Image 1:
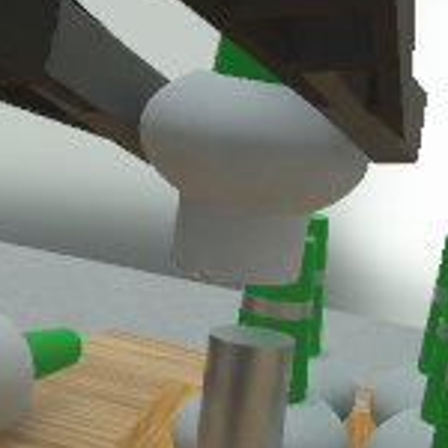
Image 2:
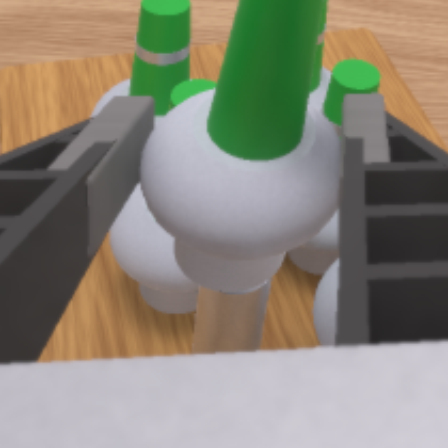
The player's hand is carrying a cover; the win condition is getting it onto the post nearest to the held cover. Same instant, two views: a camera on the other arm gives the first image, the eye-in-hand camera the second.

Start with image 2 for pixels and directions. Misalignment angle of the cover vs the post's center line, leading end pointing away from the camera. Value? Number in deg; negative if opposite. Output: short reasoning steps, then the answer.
Leading end at [230, 246]
50 mm back along its center line: [275, 33]
If it were straight, that would be at [259, 29]
The difference has a component of 1.9 px closer to the camera
At about 3.6 px/mm, that's 1.9 / 3.6 = 0.5 mm
Its top leans asin(0.5 / 50) = 1° that way, so its leading end points farther from the camera
Final answer: +1

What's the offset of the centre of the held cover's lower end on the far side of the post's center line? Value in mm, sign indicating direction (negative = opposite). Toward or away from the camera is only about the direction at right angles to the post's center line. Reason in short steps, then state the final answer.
Image 2: leading end at [230, 246], post at [238, 264]
Image 1: leading end at [234, 269], post at [252, 335]
Let g be the gap along the axis, d the offset away from image 2's camera, and s the offset to the right in image 2
s ≈ -1.8 mm
In image 2 it looks 3.1 mm out along the axis: 0.64 g + 0.76 d + 0.01 s = 3.1
In image 1 it looks 10.1 mm out along the axis: 0.97 g + 0.2 d - 0.1 s = 10.1
Solving: g = 11.4 mm, d = -5.5 mm
Final answer: -5.5

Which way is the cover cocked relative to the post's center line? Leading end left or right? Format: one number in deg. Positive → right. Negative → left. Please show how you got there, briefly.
Leading end at [230, 246]
50 mm back along its center line: [275, 33]
If it were straight, that would be at [259, 29]
The difference has a component of 16.6 px right
At about 6.33 px/mm, that's 16.6 / 6.33 = 2.6 mm
Its top leans asin(2.6 / 50) = 3° that way, so its leading end points left
Final answer: -3
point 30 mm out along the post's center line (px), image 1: [274, 153]
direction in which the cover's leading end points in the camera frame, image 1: [-0.17, 0.97, 0.20]
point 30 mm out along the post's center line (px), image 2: [253, 152]
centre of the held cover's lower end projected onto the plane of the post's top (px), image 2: [225, 287]
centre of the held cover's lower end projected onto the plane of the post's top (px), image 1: [226, 338]

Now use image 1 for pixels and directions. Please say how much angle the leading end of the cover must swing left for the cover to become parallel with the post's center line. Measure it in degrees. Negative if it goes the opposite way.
-2

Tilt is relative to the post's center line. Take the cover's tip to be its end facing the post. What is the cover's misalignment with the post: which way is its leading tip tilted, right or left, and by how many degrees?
Left, 2 degrees

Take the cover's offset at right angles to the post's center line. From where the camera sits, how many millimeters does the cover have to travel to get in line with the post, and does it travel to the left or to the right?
4.1 mm, to the right
